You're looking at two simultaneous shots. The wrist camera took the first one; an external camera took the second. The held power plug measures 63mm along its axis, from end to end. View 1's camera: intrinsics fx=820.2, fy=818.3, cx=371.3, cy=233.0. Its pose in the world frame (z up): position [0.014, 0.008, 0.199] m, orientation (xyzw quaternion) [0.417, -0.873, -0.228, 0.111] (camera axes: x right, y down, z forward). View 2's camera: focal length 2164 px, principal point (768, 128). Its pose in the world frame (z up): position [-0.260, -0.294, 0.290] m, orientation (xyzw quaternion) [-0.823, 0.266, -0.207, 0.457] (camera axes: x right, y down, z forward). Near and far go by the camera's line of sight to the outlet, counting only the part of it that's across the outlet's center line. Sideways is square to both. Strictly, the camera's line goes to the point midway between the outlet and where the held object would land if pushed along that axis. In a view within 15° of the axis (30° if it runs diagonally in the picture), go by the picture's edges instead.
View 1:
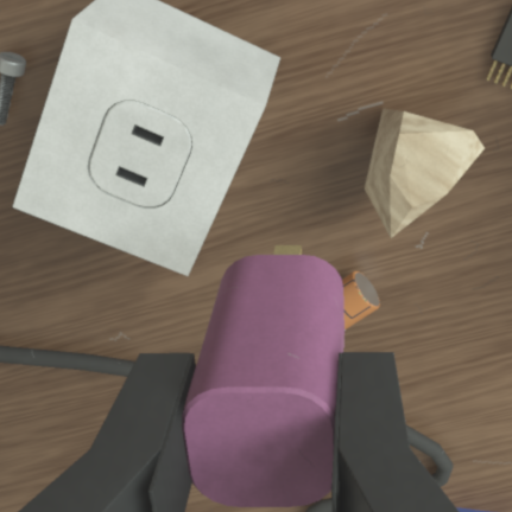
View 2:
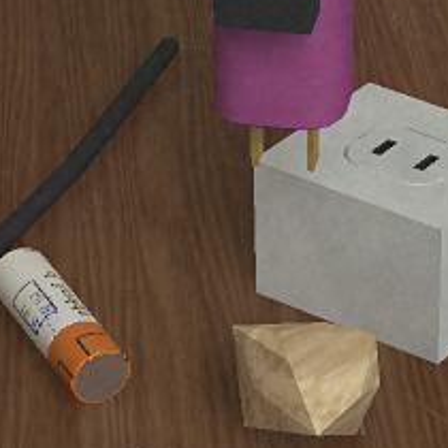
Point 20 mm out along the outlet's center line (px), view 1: (118, 191)
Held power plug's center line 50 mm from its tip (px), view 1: (268, 405)
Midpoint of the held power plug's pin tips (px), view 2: (285, 162)

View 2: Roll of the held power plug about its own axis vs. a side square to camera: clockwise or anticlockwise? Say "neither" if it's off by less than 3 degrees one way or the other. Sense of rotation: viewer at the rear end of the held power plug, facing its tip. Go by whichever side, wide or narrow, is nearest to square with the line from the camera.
Clockwise

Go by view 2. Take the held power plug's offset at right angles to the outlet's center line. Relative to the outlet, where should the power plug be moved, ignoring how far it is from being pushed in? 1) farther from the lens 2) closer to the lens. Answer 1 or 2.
1

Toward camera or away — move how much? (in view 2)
35 mm away from the camera.
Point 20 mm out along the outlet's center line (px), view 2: (406, 85)
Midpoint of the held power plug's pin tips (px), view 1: (290, 269)
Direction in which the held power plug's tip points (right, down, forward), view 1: [0.00, -0.49, 0.87]
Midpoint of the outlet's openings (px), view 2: (405, 154)
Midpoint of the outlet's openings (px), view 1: (139, 156)
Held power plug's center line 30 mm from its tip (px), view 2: (283, 47)

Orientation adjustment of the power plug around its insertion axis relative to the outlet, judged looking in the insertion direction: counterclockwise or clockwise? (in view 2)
clockwise

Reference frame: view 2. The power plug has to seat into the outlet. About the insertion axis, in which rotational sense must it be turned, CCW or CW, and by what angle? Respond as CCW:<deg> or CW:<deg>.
CW:27
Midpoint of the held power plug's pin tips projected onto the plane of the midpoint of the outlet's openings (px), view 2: (286, 230)
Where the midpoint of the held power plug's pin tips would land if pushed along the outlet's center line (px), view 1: (295, 232)

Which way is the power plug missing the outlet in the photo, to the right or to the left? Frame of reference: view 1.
It's missing it to the right.

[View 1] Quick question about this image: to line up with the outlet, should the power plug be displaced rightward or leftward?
It should be displaced leftward.

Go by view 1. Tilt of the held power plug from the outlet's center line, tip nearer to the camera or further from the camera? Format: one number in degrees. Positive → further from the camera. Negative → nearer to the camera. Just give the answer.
0

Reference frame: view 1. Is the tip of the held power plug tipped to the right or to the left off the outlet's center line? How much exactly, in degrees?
0 degrees
